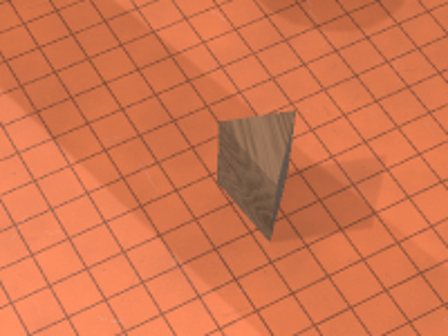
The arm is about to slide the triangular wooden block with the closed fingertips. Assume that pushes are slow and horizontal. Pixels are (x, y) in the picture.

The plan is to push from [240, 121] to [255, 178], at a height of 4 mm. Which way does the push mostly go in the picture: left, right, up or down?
down

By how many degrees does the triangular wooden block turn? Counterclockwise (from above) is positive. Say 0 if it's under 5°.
0
